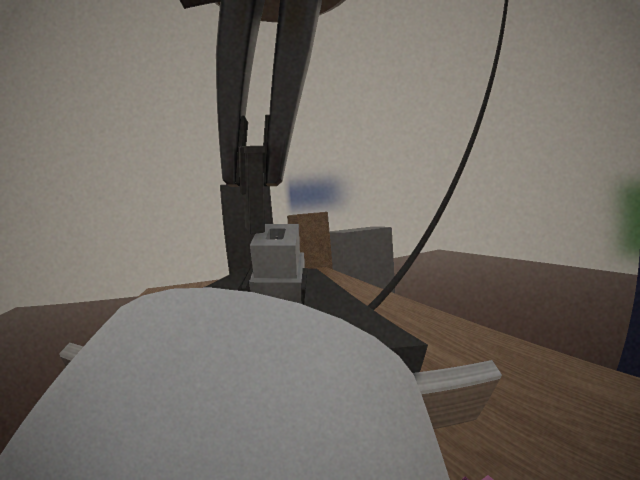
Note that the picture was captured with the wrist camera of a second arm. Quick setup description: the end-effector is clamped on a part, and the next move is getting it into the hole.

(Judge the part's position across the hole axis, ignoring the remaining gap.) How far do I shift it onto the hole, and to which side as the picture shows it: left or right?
6.8 mm to the right

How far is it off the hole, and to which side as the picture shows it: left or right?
6.8 mm to the left

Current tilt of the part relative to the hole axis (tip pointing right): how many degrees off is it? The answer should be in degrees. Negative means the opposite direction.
-2.3

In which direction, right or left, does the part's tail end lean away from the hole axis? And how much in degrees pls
right, 2.3°

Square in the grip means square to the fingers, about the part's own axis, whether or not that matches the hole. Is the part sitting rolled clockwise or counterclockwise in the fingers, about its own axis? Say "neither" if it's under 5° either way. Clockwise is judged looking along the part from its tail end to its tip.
counterclockwise

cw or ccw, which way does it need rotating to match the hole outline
cw

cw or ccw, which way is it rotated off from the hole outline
ccw

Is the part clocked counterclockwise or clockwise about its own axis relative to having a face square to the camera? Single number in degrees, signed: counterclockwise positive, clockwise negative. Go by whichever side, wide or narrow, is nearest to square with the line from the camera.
12.9

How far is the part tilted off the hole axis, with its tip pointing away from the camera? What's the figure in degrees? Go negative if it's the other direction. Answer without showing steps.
-4.6

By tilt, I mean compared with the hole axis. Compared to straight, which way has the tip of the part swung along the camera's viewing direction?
Toward the camera

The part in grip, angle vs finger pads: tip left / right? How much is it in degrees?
left, 0.3°

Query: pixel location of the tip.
(254, 230)

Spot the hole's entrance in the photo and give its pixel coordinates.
(276, 233)

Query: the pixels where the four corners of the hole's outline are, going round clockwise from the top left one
(269, 228), (286, 228), (283, 239), (265, 239)

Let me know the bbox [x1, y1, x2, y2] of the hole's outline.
[265, 228, 286, 239]

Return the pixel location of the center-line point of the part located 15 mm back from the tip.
(252, 184)

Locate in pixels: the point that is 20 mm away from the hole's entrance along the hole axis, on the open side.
(272, 173)

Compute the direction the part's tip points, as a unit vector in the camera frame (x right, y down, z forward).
[-0.02, 0.94, 0.35]

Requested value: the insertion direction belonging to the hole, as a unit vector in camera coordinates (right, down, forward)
[0.00, 0.90, 0.43]

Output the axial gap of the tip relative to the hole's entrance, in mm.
1.8 mm

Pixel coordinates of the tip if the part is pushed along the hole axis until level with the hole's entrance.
(255, 235)
